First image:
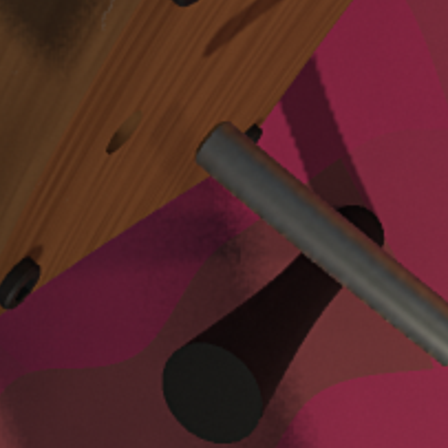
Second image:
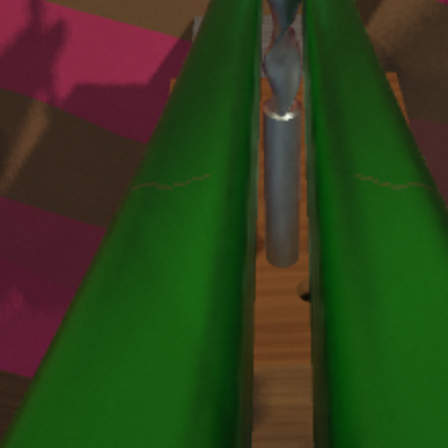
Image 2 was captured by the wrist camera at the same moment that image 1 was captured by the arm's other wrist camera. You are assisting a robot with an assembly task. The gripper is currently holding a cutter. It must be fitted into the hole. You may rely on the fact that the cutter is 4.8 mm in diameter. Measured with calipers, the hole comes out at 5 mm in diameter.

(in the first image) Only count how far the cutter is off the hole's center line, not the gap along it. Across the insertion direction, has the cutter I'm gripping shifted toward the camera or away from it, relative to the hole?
It has shifted toward the camera.

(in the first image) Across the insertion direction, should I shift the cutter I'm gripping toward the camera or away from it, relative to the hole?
I should shift it away from the camera.

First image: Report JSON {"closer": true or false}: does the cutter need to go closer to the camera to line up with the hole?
{"closer": false}

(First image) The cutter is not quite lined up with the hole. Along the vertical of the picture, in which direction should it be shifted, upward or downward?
Downward

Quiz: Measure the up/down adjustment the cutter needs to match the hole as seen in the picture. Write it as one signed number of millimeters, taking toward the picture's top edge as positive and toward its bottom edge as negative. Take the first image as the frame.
-5 mm

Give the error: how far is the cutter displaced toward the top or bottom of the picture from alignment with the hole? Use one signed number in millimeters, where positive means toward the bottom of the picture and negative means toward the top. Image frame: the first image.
-5 mm
